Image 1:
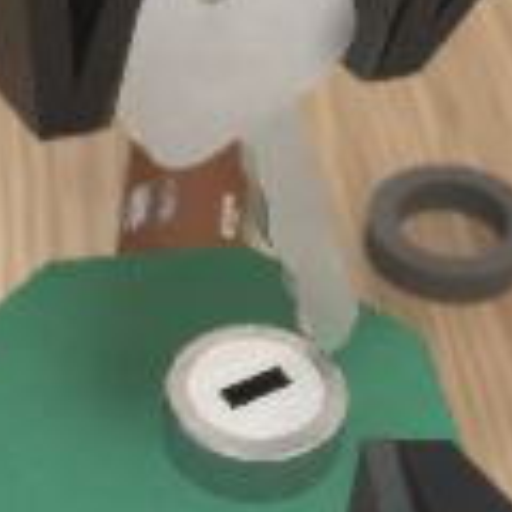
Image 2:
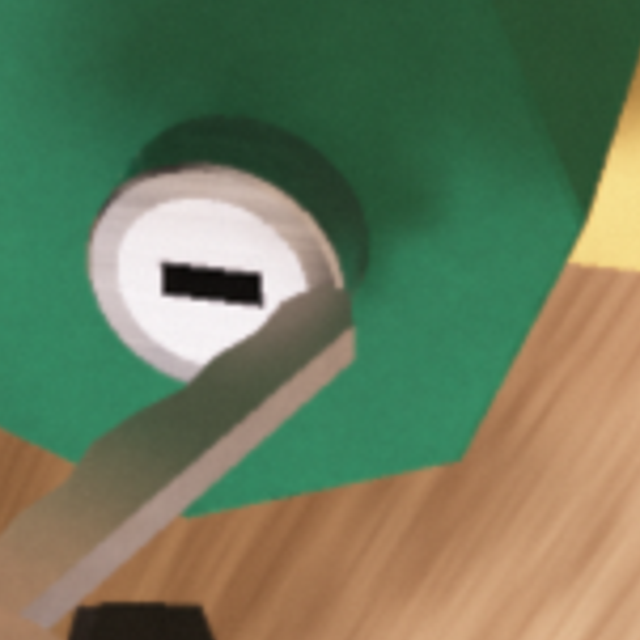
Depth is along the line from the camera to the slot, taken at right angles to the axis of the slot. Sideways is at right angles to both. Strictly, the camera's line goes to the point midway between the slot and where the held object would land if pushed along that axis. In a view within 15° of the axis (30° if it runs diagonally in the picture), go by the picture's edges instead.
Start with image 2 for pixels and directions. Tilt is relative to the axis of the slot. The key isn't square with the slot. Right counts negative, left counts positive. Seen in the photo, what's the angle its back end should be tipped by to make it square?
-17°

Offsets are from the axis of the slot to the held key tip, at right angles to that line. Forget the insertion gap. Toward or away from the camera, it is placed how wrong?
Too much toward the camera

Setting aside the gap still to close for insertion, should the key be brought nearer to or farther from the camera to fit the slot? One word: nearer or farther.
farther

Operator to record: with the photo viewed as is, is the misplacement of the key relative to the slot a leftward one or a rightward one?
Rightward

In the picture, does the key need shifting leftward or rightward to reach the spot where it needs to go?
It needs shifting leftward.

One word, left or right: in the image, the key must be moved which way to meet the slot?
left
